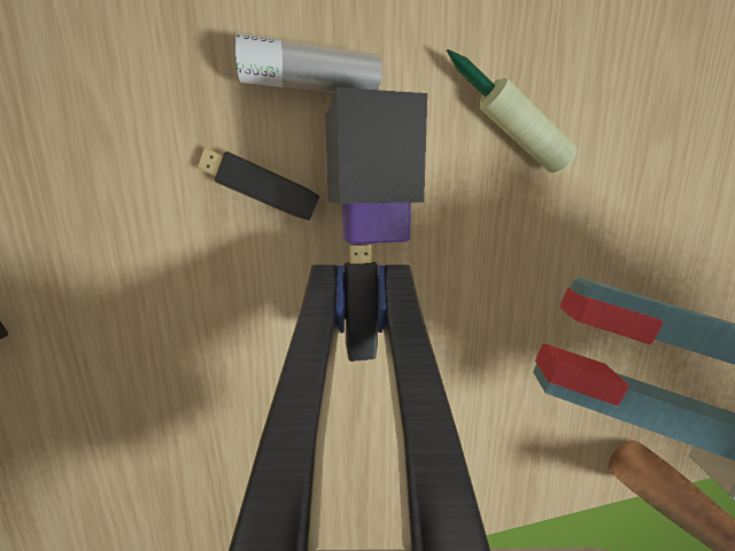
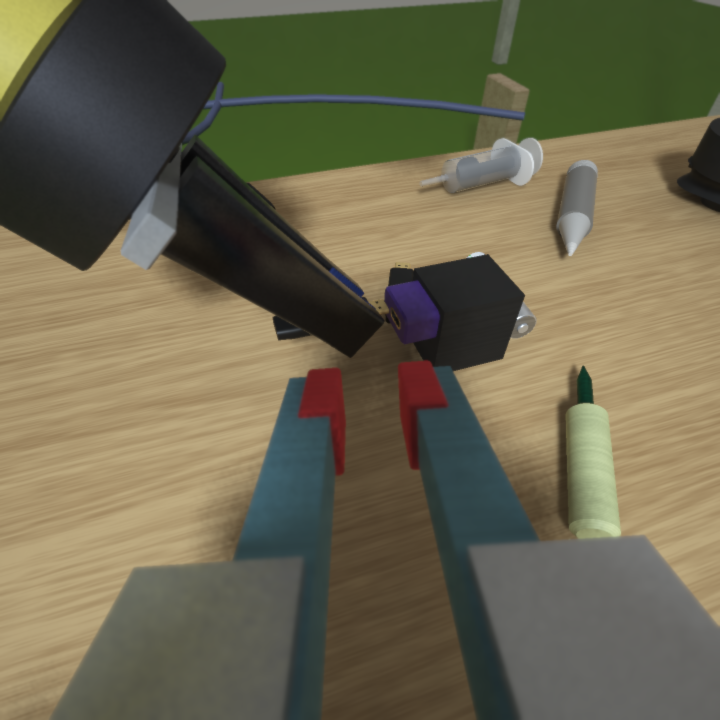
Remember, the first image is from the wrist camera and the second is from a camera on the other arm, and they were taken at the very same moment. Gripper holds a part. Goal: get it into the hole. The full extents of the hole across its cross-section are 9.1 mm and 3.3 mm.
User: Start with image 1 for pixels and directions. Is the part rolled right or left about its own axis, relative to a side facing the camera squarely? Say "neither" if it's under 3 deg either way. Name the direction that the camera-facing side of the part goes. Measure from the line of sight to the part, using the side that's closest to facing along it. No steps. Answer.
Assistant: Right

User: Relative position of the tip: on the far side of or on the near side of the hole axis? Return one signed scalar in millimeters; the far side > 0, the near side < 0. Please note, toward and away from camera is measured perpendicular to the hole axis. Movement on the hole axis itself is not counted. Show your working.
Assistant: Image 1: tip at (360, 244), hole at (380, 240)
Image 2: tip at (386, 305), hole at (395, 318)
Let g be the gap along the axis, d the offset away from image 1's camera, and s the offset to the right in image 1
s ≈ -7.4 mm
In image 1 it looks 1.4 mm out along the axis: 0.99 g - 0.13 d = 1.4
In image 2 it looks -5.6 mm across the axis (down is positive): 0.86 d + 0.51 s = -5.6
Solving: g = 1.1 mm, d = -2.1 mm
So: -2.1

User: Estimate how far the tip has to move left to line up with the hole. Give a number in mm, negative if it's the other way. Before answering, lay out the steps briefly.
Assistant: Tip at (360, 244), hole at (380, 240)
Gap along the axis ≈ 1.1 mm
Pushed straight in, it lands at (360, 241)
Its miss has a component of 20.2 px left
Scale that way ≈ 2.74 px/mm
Offset = 20.2 / 2.74 = 7.4 mm
So: -7.4

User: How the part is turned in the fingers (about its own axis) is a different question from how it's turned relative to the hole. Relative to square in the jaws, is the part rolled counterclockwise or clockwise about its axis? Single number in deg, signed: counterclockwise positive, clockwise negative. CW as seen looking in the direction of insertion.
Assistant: -9
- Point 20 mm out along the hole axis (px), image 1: (380, 292)
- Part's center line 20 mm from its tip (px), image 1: (361, 297)
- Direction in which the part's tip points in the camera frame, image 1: [-0.01, -0.97, -0.23]
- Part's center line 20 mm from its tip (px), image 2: (338, 315)
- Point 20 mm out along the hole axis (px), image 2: (346, 328)
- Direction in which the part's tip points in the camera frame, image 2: [0.95, -0.22, 0.21]
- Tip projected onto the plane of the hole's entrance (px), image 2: (388, 305)
